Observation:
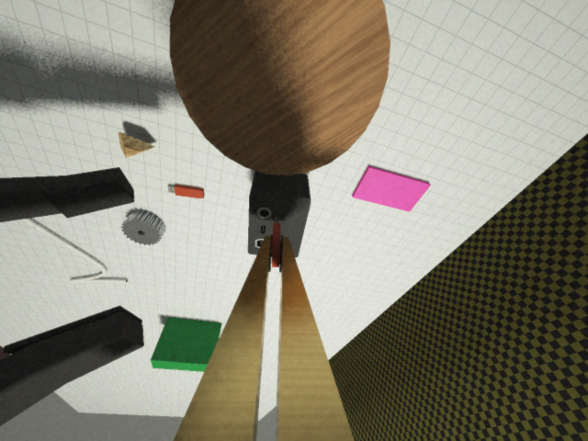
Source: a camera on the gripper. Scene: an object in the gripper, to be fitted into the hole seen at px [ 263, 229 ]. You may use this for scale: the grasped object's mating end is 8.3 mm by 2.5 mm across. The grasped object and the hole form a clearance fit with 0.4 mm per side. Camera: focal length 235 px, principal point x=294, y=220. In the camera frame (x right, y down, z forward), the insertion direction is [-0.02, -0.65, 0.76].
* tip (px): x=276, y=220
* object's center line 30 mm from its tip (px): x=276, y=255
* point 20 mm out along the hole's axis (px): x=260, y=249
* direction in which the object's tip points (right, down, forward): [-0.03, -0.72, 0.69]
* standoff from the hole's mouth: 3.4 mm
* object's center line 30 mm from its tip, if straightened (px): x=275, y=252
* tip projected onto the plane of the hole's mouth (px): x=277, y=217
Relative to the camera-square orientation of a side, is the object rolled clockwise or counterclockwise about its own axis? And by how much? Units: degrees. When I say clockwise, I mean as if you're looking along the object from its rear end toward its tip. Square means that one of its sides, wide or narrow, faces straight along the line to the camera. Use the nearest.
Hard to tell from this view: probably between 22° clockwise and 8° counterclockwise. I'd look again from closer, or from another side.
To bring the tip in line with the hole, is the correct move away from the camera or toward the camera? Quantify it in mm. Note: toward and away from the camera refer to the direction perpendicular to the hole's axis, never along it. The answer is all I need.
away, 13.0 mm
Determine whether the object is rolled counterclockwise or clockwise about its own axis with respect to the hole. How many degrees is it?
Can't tell exactly from this view: somewhere between 10° clockwise and 20° counterclockwise. A closer look or another angle would help.
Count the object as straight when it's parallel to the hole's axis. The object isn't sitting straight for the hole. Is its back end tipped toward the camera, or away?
Away
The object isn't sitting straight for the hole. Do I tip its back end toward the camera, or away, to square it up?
Toward
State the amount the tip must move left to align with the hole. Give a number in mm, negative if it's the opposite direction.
9.4
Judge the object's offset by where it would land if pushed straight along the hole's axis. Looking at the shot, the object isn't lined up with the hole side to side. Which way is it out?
Right
